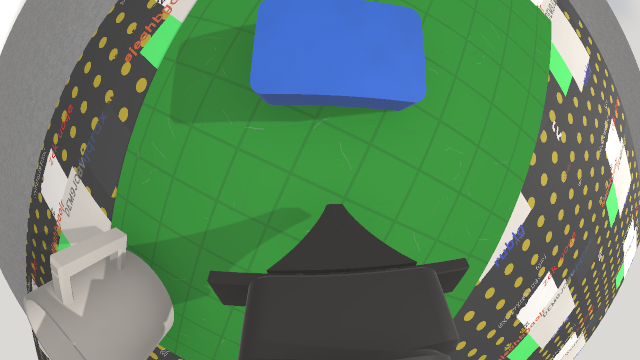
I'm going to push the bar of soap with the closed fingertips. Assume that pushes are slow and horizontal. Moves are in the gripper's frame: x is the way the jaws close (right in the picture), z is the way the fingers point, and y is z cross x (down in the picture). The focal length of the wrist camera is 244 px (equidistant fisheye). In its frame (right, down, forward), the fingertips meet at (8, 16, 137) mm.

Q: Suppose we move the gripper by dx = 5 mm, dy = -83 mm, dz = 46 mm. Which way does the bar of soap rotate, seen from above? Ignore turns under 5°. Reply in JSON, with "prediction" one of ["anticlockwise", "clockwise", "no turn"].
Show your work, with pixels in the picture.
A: The push goes from (334, 208) to (337, 44).
In the picture, it goes mostly up.
The center of mass is at (339, 52).
The push's line passes through the center of mass.
Pushing up, through the center of mass, slides it with almost no turn.
Answer: {"prediction": "no turn"}

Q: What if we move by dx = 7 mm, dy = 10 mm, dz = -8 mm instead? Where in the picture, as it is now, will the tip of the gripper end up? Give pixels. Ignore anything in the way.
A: (346, 230)

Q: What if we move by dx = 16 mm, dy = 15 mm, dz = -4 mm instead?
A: (361, 231)

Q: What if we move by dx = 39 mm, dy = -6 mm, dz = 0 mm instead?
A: (401, 198)
